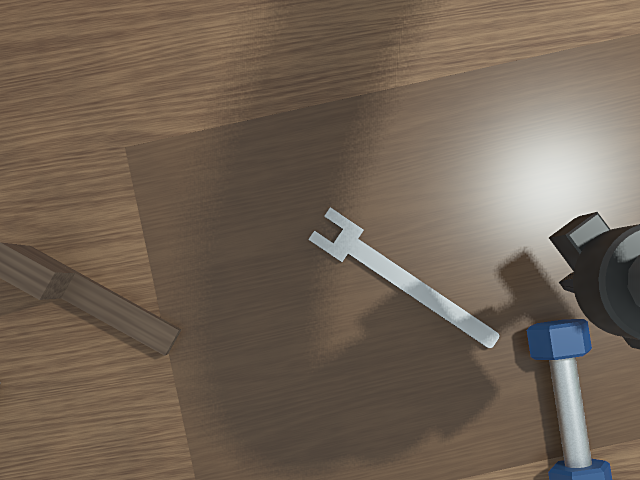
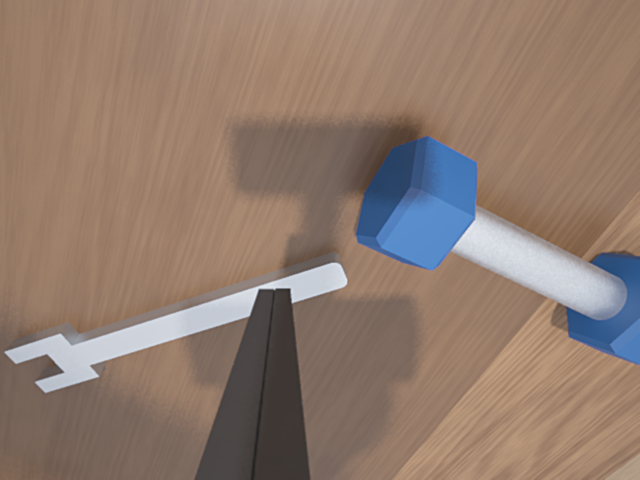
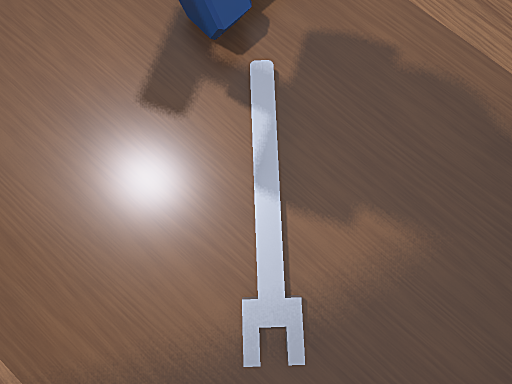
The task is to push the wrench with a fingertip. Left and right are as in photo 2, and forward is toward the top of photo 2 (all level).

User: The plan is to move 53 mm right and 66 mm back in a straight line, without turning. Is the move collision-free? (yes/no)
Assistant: yes
